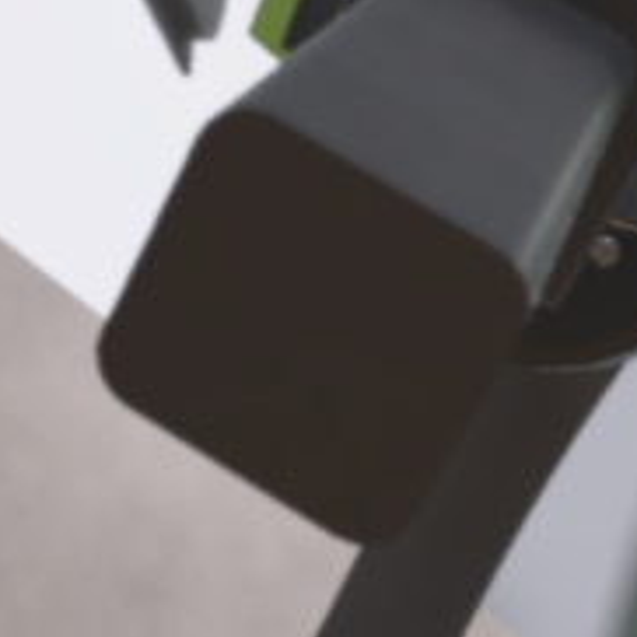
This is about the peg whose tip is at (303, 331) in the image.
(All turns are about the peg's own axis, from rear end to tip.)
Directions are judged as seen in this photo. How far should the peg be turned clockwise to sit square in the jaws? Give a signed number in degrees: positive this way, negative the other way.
-15
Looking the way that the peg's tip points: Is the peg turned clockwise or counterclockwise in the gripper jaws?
counterclockwise
